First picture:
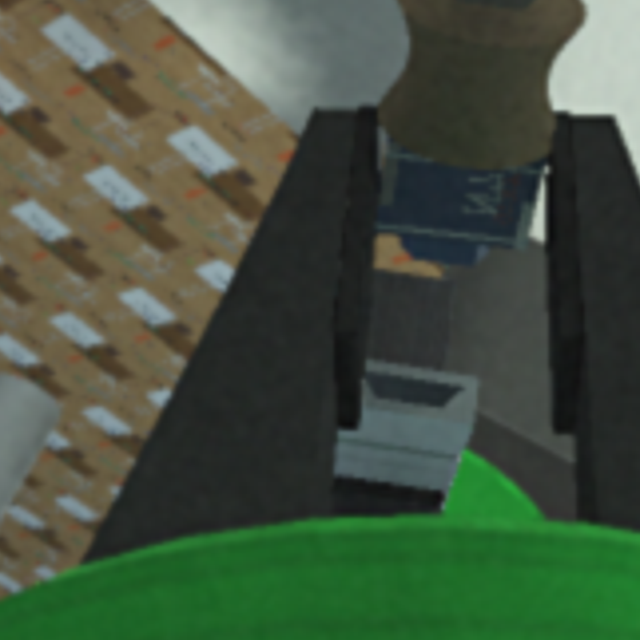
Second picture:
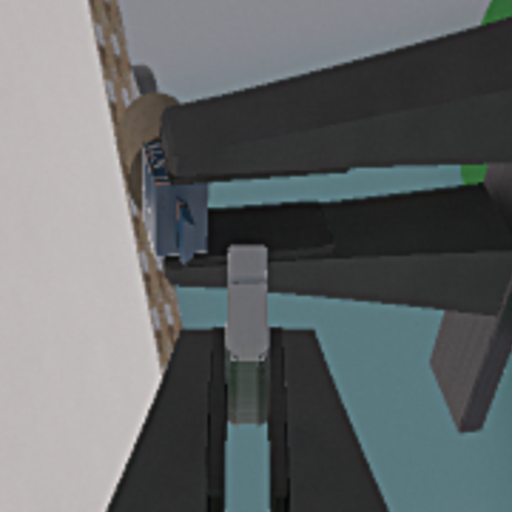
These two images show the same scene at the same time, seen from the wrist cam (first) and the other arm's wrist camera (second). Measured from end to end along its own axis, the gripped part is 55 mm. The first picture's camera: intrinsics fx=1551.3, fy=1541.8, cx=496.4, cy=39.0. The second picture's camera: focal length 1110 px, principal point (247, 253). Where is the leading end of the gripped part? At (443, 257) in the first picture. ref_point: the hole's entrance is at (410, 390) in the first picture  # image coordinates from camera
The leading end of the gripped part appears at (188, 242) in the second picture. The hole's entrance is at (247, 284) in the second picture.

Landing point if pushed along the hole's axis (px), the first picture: (427, 315)

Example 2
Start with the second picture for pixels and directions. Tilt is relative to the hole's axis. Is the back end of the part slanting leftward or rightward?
It slants leftward.

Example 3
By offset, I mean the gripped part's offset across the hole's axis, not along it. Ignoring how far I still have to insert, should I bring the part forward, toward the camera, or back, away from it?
I should bring it forward.

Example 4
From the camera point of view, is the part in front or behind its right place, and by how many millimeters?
Behind, 1.1 mm
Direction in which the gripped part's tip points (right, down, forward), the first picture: [-0.15, 0.80, 0.58]
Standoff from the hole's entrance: 12.1 mm
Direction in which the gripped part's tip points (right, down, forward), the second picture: [0.23, 0.60, -0.77]
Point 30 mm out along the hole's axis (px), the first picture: (451, 240)
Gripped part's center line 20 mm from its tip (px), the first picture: (470, 111)
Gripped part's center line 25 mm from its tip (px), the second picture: (162, 159)

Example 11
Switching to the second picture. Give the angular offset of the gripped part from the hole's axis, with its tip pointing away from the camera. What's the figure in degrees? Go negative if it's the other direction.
+1.3

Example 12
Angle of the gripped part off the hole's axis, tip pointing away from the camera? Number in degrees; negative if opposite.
+1.3
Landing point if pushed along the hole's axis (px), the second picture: (185, 288)
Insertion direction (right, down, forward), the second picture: [0.00, 0.59, -0.81]
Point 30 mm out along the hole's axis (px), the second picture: (246, 179)
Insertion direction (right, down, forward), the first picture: [-0.17, 0.64, 0.75]

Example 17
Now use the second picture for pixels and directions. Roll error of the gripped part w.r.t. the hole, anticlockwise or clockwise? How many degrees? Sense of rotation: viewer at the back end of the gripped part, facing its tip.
3.0° anticlockwise

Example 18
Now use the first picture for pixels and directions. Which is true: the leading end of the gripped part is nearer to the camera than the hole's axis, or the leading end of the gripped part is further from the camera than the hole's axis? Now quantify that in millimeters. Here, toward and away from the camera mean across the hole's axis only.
9.5 mm further

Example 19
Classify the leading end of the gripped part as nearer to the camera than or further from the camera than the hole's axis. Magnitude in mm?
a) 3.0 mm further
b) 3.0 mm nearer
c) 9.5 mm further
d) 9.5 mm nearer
c
